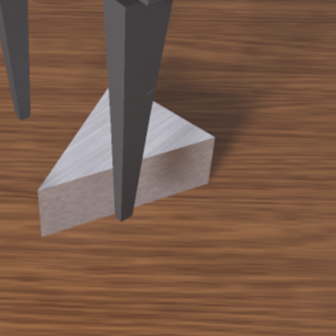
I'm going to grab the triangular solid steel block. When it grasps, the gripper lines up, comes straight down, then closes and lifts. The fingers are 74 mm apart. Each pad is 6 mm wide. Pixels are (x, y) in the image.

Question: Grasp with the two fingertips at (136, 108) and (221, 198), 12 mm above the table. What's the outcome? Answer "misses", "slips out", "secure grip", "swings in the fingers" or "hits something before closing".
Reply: slips out
